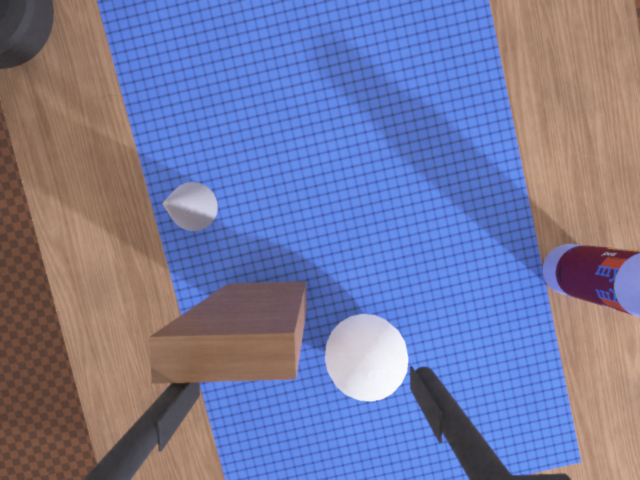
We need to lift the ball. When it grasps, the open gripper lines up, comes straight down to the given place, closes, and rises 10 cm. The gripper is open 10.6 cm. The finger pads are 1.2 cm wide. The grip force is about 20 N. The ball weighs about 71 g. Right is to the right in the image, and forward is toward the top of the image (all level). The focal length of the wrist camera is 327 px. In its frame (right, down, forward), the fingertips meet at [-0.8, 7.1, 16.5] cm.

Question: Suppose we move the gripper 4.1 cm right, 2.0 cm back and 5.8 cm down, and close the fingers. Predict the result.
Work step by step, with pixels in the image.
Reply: Open fingertips: [291, 370] and [445, 365]
Their height above the table: 5.2 cm
Way in: clear.
The fingers overlap it by 0.9 cm from their tips.
They meet a corner or a slope.
That's too steep for friction to hold.
Answer: It slips out of the fingers as they lift.
